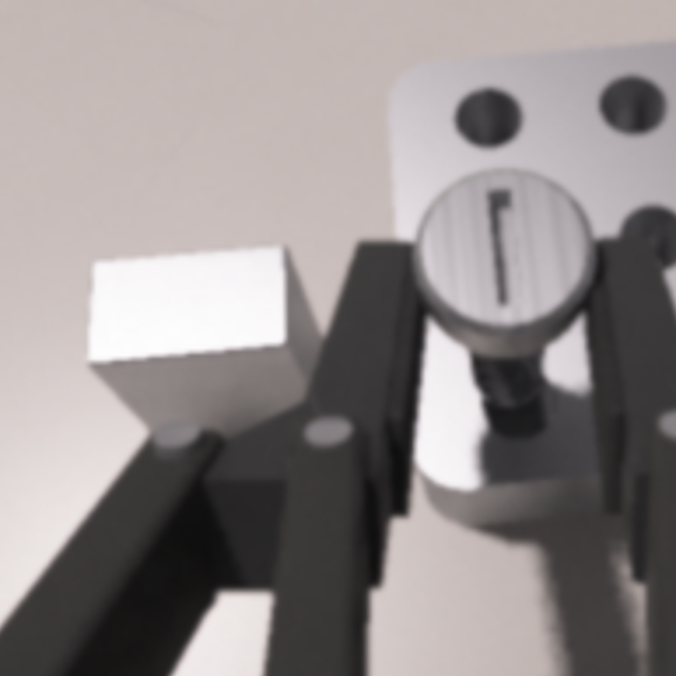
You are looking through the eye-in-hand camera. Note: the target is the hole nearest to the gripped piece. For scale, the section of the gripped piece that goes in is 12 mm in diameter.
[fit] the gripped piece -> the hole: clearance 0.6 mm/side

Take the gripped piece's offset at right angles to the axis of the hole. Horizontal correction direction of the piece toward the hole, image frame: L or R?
R
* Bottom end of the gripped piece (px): x=507, y=372
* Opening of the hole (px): x=518, y=401
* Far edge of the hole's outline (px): x=518, y=364
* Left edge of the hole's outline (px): x=480, y=402
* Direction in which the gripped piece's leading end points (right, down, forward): [-0.02, 0.45, 0.89]
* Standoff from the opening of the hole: 17 mm
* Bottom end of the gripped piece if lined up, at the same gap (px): x=519, y=371
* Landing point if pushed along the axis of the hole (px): x=508, y=402
